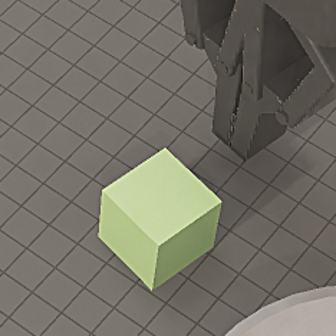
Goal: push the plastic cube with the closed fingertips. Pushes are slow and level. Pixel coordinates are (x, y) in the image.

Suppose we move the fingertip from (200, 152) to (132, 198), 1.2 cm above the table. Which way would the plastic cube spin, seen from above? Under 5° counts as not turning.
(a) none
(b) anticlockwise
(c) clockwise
b

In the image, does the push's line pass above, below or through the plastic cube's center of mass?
Above it

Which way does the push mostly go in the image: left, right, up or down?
left
